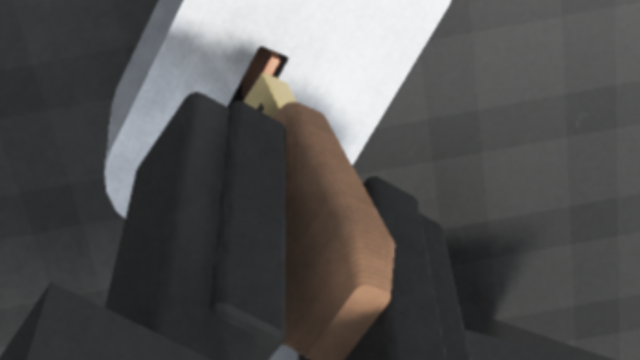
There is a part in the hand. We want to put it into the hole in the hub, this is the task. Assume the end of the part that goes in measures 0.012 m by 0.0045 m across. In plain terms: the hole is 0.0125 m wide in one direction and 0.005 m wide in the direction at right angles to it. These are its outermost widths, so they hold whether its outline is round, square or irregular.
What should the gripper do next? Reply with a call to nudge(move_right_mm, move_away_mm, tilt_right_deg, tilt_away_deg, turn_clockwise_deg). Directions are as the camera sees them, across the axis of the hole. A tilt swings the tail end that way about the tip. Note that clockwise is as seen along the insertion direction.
nudge(0.9, 0.3, -9, -3, -6)

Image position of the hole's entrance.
(256, 85)

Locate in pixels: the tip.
(253, 110)

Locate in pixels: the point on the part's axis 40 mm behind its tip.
(334, 294)

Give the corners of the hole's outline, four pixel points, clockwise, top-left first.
(259, 44), (290, 57), (253, 123), (223, 112)

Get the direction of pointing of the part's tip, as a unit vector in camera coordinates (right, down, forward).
[-0.24, -0.48, 0.85]

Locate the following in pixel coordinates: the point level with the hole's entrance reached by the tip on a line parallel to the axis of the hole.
(250, 84)

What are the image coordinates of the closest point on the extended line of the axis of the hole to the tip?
(260, 111)

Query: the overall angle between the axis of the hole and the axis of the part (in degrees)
10°
